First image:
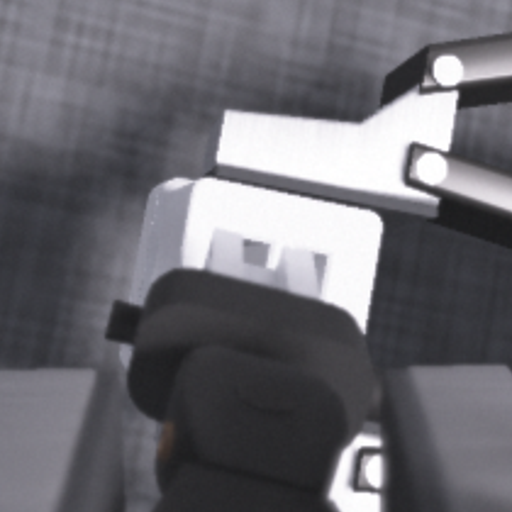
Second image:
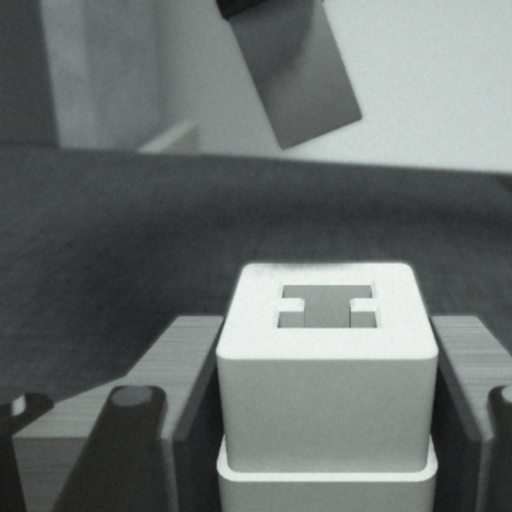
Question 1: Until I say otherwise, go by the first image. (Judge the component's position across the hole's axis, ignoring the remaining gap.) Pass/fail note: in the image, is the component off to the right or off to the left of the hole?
Off to the left
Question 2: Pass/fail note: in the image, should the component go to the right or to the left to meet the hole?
To the right
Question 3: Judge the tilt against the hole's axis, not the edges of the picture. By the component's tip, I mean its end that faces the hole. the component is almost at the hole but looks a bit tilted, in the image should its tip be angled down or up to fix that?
its tip should be angled down.
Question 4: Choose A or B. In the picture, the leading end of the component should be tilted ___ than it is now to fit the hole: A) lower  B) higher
A
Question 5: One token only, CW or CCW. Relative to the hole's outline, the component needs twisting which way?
CCW
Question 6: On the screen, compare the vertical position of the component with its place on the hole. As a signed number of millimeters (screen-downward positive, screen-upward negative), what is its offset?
-1.5 mm
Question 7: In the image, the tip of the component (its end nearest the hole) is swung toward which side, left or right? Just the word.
right
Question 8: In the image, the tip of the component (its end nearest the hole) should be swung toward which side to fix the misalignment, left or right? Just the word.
left
